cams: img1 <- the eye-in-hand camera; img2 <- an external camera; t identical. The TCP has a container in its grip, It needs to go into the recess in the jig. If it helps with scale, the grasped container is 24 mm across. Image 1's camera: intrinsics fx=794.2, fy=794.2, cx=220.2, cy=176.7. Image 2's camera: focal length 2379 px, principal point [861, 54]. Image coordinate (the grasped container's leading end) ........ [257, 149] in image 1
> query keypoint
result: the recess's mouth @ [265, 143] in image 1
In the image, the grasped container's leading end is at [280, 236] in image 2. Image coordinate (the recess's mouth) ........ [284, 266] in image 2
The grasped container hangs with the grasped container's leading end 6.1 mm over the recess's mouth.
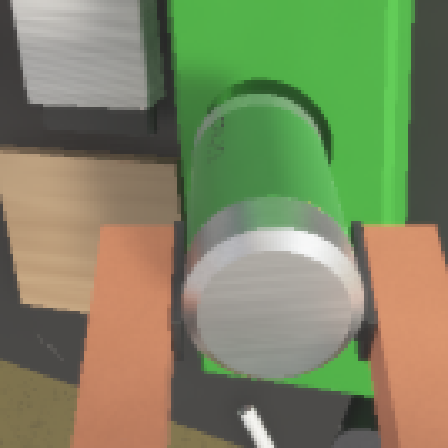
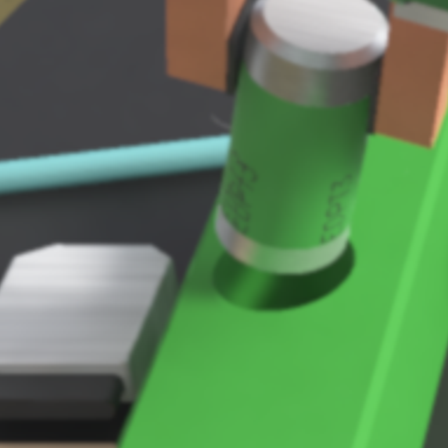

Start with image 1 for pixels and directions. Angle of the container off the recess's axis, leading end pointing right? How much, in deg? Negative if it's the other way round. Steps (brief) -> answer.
Leading end at [257, 149]
50 mm back along its center line: [272, 305]
If it were straight, that would be at [160, 292]
The difference has a component of 109.3 px right
At about 7.3 px/mm, that's 109.3 / 7.3 = 15.0 mm
Its rear end leans asin(15.0 / 50) = 17° that way, so its leading end points left
Answer: -17
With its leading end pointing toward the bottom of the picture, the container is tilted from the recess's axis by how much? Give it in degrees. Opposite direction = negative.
0
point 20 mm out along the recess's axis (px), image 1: [237, 187]
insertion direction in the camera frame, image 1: [0.30, -0.41, 0.86]
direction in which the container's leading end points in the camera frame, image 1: [0.00, -0.44, 0.90]
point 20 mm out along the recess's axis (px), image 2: [267, 181]
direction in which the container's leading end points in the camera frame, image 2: [-0.28, 0.77, 0.57]
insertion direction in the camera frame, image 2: [0.02, 0.83, 0.56]
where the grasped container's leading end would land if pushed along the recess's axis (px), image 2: [285, 261]
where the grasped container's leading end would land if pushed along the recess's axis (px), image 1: [265, 137]
